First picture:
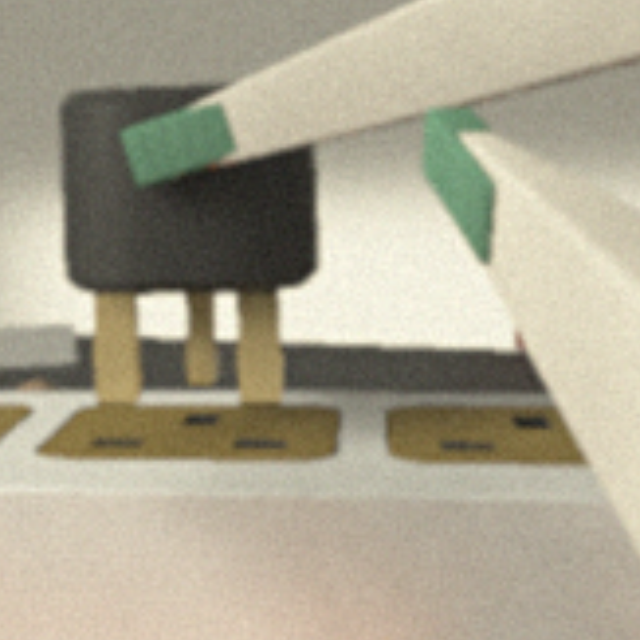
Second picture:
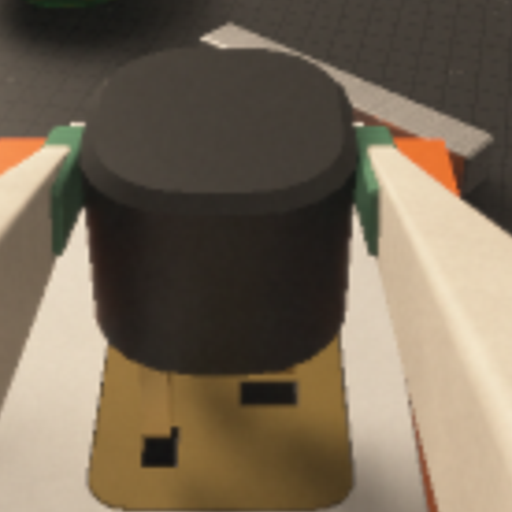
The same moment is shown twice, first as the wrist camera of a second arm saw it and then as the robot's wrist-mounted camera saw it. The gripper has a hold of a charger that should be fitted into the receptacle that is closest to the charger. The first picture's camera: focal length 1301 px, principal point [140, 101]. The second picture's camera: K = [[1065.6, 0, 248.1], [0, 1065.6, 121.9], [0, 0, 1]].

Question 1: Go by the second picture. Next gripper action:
It's lined up and straight, so push it straight in.

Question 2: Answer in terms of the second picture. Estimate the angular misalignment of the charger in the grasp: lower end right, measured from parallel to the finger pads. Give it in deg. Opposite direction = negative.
0
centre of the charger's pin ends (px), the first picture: [197, 391]
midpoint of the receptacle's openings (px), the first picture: [195, 429]
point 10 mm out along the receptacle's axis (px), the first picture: [194, 367]
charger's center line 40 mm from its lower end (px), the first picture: [189, 142]
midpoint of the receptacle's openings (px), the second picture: [223, 392]
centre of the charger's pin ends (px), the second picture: [222, 367]
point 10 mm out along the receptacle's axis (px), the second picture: [222, 348]
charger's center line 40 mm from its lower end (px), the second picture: [220, 164]
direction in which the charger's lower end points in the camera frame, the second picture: [0.00, 0.84, 0.55]
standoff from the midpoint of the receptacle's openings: 6.2 mm
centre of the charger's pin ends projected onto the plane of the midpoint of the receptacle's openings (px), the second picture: [223, 394]
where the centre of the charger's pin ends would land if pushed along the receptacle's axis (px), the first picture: [198, 429]

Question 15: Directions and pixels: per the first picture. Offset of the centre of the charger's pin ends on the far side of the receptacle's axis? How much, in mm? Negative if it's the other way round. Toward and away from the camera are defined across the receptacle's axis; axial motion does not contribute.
0.0
